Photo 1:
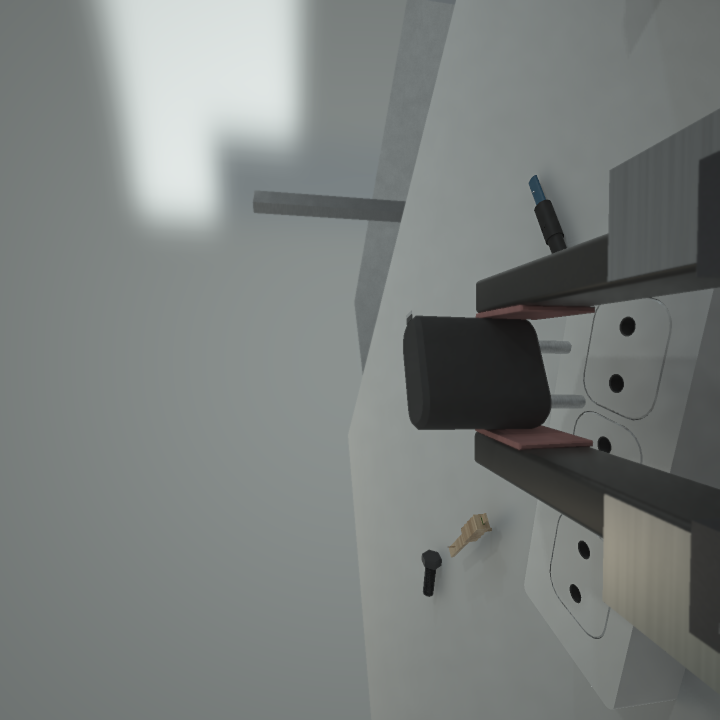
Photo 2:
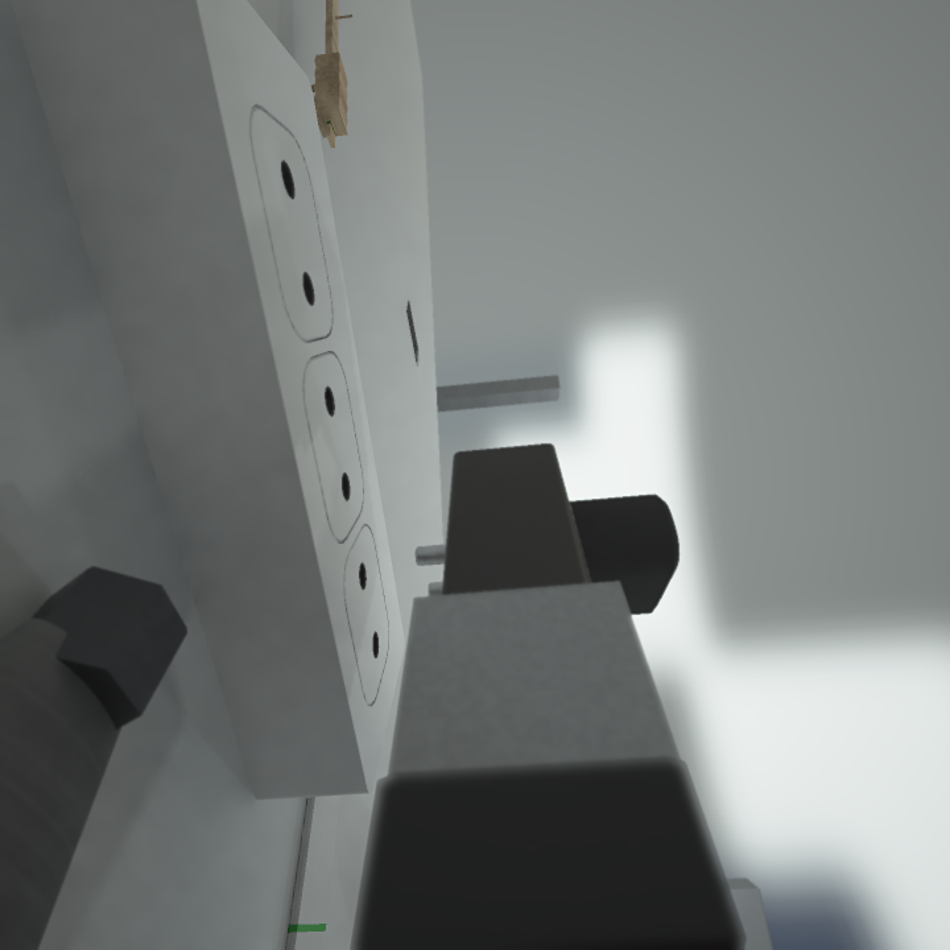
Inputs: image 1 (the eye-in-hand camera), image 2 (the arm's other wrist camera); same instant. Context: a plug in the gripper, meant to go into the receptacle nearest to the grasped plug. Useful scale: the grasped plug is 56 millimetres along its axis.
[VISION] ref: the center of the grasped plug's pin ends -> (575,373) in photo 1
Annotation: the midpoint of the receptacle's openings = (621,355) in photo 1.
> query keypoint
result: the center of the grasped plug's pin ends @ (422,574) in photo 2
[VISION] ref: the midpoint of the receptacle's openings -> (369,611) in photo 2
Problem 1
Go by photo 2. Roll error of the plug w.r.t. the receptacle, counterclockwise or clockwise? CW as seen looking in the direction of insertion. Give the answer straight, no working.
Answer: Counterclockwise
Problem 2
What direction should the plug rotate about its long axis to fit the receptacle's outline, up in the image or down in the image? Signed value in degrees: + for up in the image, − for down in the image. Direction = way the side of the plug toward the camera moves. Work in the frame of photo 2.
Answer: 35.2
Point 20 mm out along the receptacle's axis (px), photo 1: (566,354)
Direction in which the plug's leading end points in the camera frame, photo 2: [-1.00, 0.09, 0.03]
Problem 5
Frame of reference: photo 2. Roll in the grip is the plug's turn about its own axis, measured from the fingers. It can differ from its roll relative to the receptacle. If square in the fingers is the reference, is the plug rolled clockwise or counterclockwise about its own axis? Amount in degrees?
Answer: Counterclockwise, 23.3 degrees
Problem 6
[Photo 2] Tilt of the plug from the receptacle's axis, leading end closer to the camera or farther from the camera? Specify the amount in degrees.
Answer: Closer, 0.9 degrees
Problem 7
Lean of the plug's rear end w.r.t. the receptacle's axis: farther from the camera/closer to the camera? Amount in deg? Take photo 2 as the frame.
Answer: Farther, 0.9 degrees
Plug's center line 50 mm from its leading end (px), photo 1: (429,371)
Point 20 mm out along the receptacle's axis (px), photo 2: (452,604)
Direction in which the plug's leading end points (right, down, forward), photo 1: [0.99, 0.02, 0.15]
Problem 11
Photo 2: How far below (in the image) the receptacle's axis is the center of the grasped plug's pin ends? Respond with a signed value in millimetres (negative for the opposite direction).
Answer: -7.5
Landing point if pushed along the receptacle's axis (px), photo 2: (367,579)
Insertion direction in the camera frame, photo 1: [0.99, 0.01, 0.16]
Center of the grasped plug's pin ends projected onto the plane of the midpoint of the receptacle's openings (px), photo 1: (611,373)
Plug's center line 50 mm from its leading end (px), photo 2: (633,557)
